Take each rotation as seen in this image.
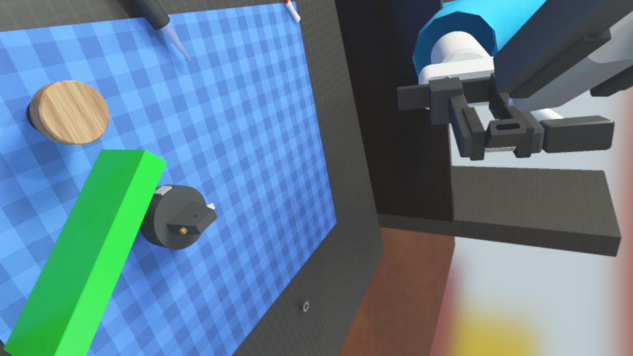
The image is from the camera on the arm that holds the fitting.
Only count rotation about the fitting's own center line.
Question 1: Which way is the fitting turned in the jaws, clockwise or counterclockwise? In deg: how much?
7.9° counterclockwise
